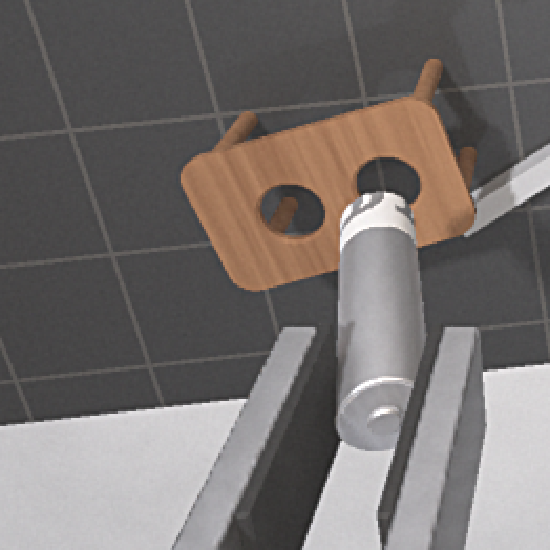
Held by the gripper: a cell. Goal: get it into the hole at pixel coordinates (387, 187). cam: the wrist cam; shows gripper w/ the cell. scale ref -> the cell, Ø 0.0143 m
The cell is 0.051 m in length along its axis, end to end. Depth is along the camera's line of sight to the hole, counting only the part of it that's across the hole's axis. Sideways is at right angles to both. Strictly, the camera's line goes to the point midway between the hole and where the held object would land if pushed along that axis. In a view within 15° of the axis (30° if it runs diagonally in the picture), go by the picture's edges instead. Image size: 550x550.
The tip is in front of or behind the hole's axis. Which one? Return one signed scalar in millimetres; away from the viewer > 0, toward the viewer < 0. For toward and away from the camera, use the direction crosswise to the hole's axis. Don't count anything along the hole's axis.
-13.1

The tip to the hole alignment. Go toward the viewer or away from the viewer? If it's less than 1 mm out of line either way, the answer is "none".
away

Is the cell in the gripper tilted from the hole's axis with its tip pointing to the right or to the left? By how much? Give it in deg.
13 deg left

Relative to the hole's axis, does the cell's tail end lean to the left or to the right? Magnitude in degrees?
13 deg right

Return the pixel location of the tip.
(377, 221)

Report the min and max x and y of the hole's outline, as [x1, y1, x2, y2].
[354, 158, 420, 215]

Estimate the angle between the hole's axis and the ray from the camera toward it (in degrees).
34

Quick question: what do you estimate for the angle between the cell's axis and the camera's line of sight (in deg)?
35

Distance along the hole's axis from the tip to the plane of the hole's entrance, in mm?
32.2 mm

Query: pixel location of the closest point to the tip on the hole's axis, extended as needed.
(355, 271)

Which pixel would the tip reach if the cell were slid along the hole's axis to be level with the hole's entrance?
(406, 142)
